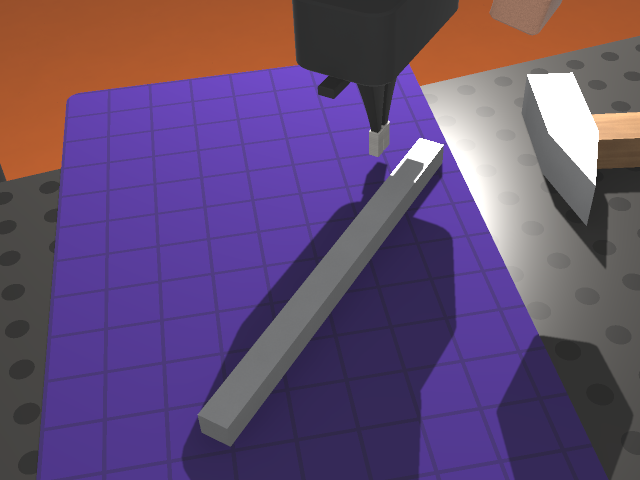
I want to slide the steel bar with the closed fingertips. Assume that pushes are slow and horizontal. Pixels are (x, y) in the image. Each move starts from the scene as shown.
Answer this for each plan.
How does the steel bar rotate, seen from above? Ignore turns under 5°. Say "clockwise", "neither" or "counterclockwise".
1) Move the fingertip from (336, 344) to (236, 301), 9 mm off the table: clockwise
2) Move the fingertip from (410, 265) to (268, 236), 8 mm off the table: counterclockwise
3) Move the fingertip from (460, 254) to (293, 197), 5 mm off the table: counterclockwise
